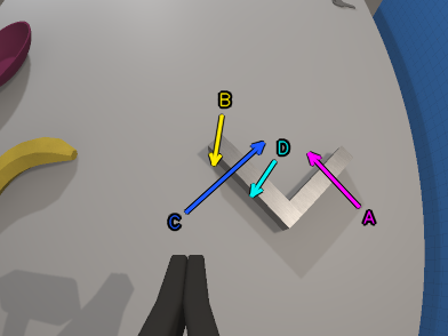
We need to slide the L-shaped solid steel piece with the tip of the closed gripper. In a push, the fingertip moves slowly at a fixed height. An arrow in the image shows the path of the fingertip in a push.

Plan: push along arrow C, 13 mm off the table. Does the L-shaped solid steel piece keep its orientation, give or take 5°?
No
